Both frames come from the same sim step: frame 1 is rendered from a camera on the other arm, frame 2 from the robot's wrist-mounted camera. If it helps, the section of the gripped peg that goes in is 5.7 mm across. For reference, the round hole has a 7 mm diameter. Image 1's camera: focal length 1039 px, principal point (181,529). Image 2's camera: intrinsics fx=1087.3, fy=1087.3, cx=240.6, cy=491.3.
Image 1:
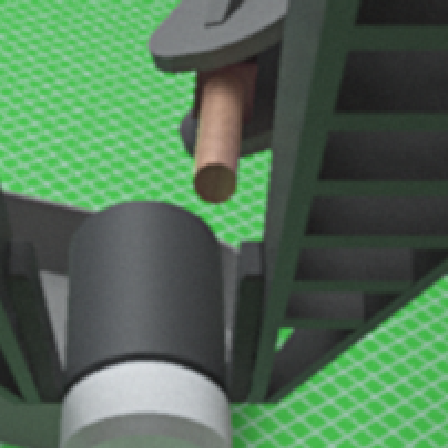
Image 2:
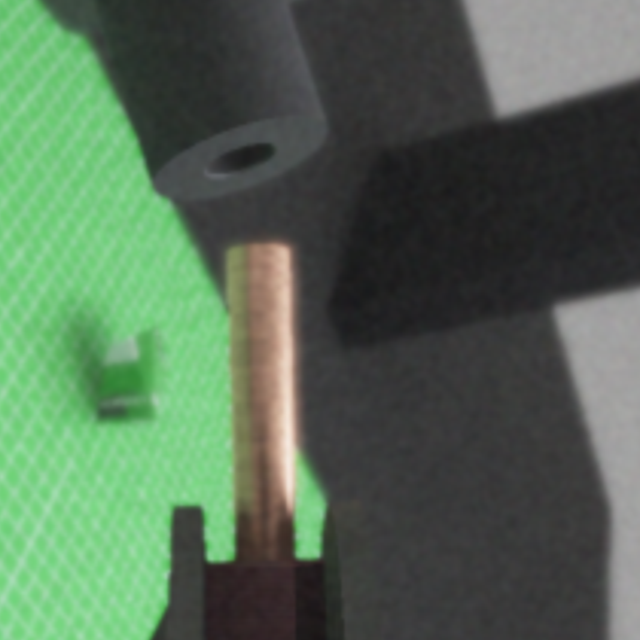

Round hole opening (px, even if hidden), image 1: (145,257)
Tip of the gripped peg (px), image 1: (215,183)
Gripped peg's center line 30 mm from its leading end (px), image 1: (224,87)
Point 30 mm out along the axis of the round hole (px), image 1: (145,92)
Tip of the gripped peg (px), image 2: (258,251)
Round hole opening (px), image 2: (240,161)
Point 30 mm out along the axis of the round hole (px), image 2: (334,449)
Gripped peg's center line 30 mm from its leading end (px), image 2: (265,583)
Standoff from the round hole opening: 1.12 cm
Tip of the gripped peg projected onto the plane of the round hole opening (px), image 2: (220,135)
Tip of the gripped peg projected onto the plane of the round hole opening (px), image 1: (218,250)

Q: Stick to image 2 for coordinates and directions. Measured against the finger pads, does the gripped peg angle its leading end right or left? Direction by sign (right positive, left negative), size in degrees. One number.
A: 0

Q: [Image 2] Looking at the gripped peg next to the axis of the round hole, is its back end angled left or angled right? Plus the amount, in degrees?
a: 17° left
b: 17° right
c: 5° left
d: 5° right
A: a

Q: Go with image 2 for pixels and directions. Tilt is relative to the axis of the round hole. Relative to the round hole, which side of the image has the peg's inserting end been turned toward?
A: Right

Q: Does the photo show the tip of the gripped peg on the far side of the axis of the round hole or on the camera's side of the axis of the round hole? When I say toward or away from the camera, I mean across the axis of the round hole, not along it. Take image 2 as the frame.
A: Camera's side

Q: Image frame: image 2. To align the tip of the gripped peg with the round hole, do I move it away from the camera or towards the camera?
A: Away

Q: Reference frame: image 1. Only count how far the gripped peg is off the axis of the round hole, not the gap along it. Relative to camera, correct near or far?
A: Far

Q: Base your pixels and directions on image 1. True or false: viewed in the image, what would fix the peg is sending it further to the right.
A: False

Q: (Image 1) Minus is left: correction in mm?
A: -8.8 mm
